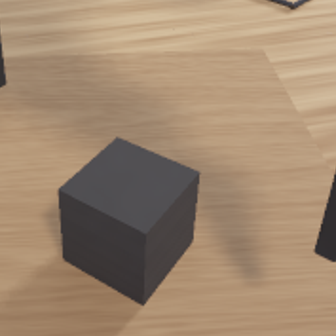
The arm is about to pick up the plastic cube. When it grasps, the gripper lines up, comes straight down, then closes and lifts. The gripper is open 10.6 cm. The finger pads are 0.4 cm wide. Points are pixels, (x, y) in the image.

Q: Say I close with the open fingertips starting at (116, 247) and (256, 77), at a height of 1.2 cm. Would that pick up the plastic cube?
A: No
